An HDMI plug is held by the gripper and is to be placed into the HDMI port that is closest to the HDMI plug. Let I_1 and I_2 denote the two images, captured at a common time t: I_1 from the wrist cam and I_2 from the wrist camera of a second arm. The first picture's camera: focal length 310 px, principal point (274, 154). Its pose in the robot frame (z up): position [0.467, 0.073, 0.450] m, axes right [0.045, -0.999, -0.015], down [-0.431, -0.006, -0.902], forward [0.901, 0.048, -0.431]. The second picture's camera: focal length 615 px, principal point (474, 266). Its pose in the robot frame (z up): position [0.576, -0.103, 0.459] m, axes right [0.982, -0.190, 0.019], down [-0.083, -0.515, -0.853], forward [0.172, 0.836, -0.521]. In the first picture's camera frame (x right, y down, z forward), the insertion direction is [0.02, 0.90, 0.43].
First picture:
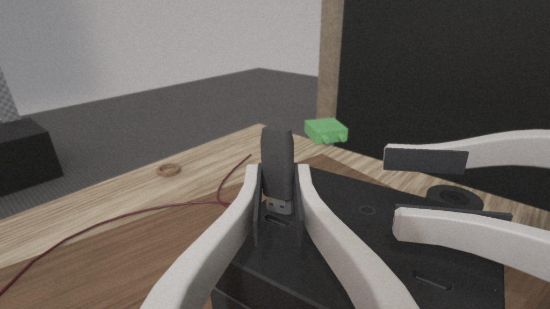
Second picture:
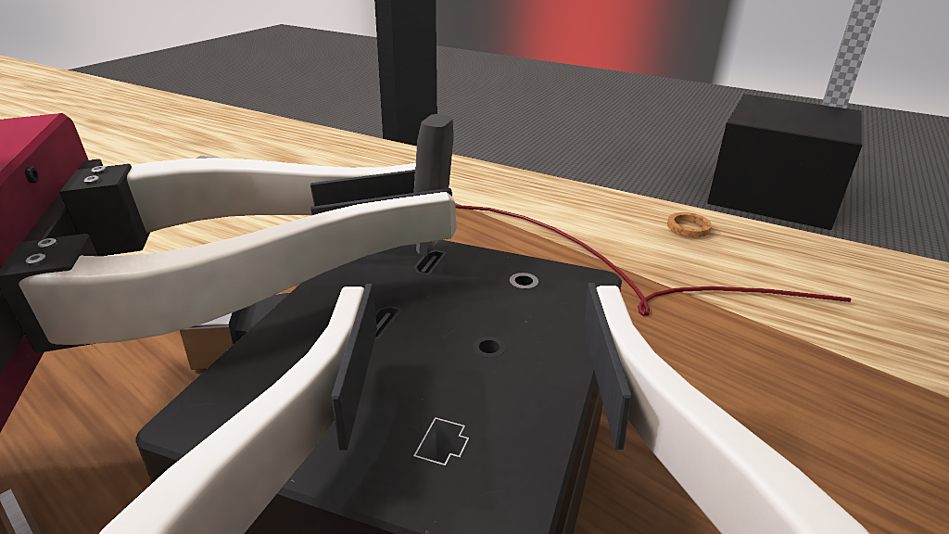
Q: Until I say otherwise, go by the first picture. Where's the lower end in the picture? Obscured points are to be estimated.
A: (278, 210)
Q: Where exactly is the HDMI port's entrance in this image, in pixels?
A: (276, 220)
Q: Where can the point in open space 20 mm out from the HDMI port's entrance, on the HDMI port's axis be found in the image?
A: (275, 188)
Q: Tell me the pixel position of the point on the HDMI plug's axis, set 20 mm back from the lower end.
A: (277, 174)
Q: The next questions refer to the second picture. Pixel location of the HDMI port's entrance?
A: (429, 261)
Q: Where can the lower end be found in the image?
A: (427, 246)
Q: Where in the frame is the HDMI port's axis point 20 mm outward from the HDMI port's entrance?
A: (427, 209)
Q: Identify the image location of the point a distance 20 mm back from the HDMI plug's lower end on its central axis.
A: (431, 191)
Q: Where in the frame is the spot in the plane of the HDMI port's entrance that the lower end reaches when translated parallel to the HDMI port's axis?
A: (427, 263)
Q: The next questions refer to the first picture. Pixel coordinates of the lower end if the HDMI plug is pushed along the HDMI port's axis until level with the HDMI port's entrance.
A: (279, 221)
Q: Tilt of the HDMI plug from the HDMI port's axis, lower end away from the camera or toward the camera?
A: Toward
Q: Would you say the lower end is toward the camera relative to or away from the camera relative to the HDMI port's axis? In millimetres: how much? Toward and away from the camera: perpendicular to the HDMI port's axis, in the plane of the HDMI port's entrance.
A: 0.7 mm toward
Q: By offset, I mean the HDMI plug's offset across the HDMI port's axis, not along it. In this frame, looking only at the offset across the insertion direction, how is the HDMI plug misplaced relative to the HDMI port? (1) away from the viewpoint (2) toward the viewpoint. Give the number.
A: 2
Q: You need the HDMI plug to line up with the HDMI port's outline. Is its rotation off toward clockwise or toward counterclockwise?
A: It's off toward counterclockwise.
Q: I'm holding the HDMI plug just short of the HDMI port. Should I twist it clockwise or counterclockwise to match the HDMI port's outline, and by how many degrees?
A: Clockwise, 4 degrees.
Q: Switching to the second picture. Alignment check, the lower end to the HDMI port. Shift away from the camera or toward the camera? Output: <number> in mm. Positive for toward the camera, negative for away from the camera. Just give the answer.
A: -1.5
